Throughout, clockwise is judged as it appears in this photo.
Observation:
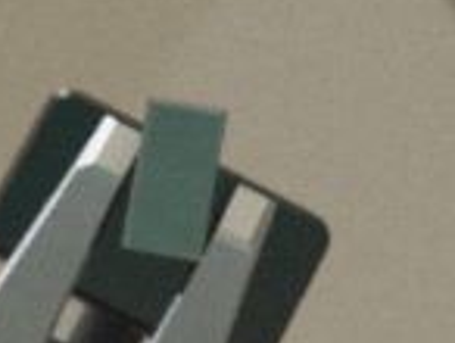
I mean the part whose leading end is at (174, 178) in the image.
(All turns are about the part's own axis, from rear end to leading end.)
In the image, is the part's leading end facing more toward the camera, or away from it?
toward
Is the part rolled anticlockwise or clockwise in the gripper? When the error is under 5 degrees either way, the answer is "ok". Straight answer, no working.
anticlockwise
